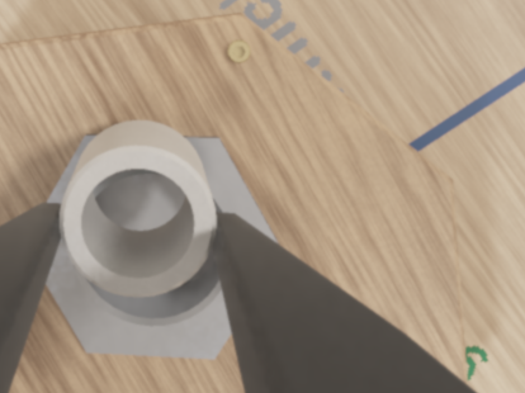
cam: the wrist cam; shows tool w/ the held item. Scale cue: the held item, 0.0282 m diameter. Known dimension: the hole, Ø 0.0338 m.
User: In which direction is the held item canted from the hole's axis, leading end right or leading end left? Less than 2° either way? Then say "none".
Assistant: Left

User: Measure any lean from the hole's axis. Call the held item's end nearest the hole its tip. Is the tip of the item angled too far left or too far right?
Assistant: Too far left

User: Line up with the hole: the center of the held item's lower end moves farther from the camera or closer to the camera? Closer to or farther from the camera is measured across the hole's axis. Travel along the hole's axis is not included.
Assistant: Farther

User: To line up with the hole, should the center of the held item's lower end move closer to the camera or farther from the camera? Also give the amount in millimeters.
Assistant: 14.2 mm farther
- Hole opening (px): (150, 248)
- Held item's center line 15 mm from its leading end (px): (138, 202)
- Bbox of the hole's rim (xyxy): [76, 175, 226, 320]
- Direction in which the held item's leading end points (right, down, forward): [0.03, -0.17, 0.99]
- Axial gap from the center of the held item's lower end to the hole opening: 4.8 mm
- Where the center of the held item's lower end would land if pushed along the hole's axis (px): (141, 180)
